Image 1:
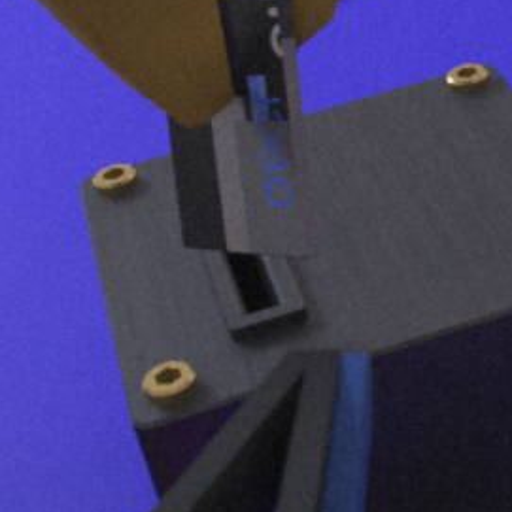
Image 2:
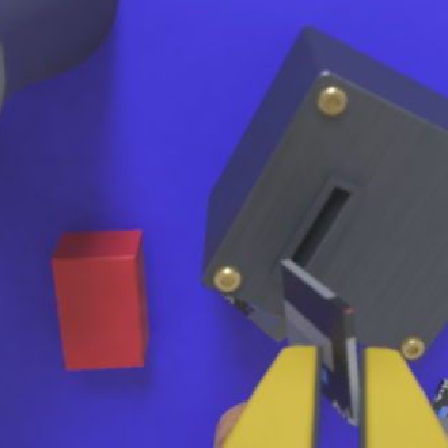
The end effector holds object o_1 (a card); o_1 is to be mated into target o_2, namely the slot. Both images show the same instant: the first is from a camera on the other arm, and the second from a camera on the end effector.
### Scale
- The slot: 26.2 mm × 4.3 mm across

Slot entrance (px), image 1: [243, 254]
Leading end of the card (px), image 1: [249, 251]
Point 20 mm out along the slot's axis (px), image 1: [207, 123]
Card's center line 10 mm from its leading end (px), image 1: [238, 168]
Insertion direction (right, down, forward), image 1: [0.15, 0.83, 0.53]
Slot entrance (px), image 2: [316, 234]
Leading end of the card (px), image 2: [289, 309]
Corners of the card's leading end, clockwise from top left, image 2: [280, 261], [288, 259], [297, 355], [289, 357]
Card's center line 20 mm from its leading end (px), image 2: [326, 343]
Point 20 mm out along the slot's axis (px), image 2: [327, 285]
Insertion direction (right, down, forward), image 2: [-0.14, -0.38, 0.91]
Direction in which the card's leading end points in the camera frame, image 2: [-0.45, -0.10, 0.89]
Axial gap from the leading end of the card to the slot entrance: 9.9 mm
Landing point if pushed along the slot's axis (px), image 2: [286, 283]
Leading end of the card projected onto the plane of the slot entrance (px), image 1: [266, 317]
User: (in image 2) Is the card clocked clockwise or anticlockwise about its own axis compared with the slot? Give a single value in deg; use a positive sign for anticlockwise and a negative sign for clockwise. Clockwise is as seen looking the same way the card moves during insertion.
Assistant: 30
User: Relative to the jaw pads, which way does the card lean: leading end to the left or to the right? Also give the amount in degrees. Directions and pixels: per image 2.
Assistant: 28° left
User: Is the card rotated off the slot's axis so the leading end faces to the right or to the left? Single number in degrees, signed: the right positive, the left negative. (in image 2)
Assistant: -20
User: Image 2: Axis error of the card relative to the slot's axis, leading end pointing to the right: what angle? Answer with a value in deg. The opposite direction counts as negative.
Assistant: -20
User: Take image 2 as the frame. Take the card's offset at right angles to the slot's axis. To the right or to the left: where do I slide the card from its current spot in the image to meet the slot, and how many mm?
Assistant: To the right, 9.1 mm
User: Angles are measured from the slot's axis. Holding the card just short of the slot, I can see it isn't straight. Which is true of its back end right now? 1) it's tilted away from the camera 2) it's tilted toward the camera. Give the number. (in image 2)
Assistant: 2
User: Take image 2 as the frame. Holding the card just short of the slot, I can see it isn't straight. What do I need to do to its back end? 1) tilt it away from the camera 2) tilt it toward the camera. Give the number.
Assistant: 1
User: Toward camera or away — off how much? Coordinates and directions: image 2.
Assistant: 12.4 mm away from the camera.
